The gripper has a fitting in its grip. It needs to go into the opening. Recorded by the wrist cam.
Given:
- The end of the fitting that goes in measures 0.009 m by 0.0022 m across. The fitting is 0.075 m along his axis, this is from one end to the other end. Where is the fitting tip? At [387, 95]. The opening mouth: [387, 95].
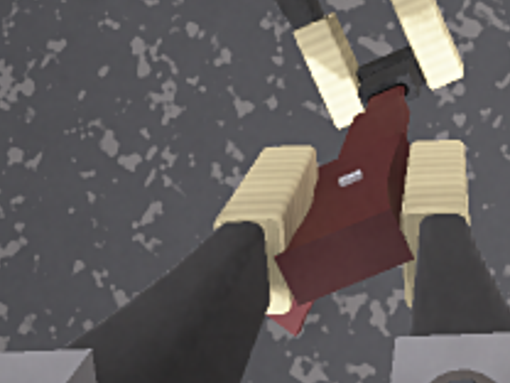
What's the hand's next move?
It's lined up and straight, so guide it straight in.

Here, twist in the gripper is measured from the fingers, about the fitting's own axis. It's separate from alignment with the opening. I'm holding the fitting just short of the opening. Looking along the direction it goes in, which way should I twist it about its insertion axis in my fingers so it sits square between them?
Clockwise

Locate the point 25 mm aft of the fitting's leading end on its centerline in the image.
[377, 131]

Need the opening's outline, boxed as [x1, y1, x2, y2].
[366, 82, 408, 108]

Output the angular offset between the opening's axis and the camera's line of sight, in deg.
17

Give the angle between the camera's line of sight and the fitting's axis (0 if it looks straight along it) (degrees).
17

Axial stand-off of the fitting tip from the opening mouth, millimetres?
0.2 mm

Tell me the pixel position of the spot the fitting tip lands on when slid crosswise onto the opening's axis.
[387, 95]

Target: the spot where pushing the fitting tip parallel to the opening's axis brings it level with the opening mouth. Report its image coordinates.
[387, 95]
